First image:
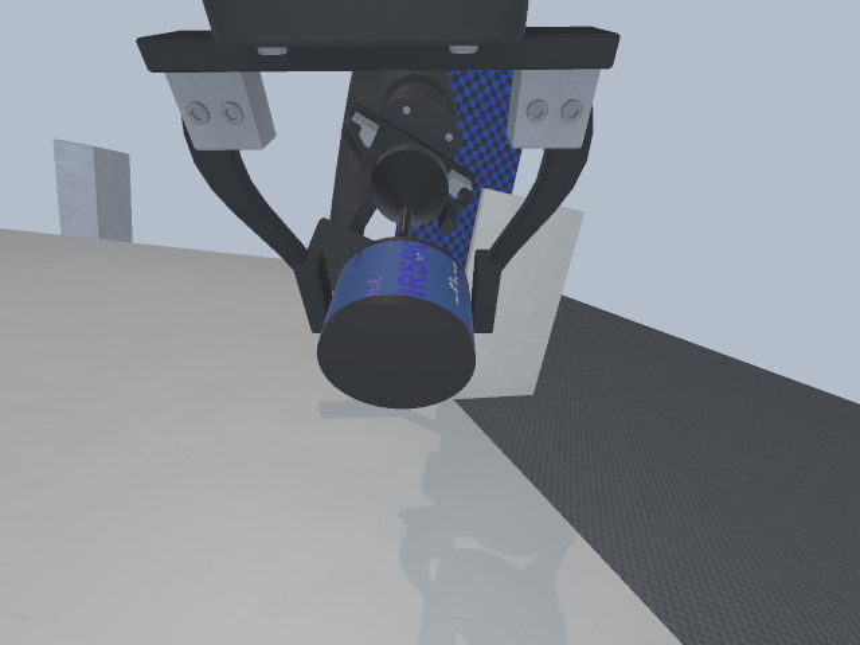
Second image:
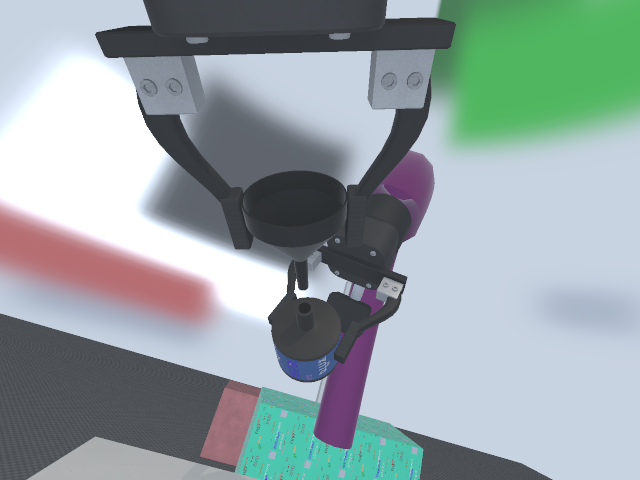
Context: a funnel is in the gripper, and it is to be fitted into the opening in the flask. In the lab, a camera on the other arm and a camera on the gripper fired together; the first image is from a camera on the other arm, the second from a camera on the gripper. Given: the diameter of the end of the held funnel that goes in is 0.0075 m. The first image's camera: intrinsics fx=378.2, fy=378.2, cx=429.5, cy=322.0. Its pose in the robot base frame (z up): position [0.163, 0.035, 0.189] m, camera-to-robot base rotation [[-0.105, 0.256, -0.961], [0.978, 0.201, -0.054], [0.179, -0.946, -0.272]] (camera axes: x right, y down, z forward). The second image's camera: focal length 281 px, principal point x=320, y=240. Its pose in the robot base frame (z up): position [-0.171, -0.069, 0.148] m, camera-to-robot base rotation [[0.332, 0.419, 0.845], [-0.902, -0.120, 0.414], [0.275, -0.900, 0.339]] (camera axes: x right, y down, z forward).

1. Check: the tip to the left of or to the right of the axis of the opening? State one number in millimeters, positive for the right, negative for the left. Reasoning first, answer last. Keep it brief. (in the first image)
Tip at x=403, y=236, opening at x=407, y=262
Gap along the axis ≈ 29.0 mm
Pushed straight in, it lands at x=398, y=271
Its miss has a component of 7.6 px to the left
Scale that way ≈ 2.34 px/mm
Offset = 7.6 / 2.34 = 3.2 mm
Answer: -3.2
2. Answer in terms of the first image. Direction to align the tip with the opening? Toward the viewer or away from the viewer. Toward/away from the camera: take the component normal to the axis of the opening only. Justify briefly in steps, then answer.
The first image: tip at x=403, y=236, opening at x=407, y=262
The second image: tip at x=303, y=286, opening at x=304, y=307
Let g be the gap along the axis, d the offset away from the first image's camera, and s the offset to the right in the first image
s ≈ -3.2 mm
In the first image it looks 12.3 mm out along the axis: 0.57 g - 0.82 d - 0.01 s = 12.3
In the second image it looks 0.4 mm across the axis (right is positive): -0.48 d - 0.88 s = 0.4
Solving: g = 28.8 mm, d = 5.0 mm
Answer: toward
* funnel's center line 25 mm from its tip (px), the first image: x=406, y=212
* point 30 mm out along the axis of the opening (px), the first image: x=411, y=227
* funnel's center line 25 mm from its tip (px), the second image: x=300, y=255
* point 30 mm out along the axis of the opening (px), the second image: x=301, y=277
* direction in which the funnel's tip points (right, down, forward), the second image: [0.02, 0.76, 0.65]
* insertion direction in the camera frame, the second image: [0.02, 0.76, 0.65]
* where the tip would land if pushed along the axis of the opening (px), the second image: x=305, y=315
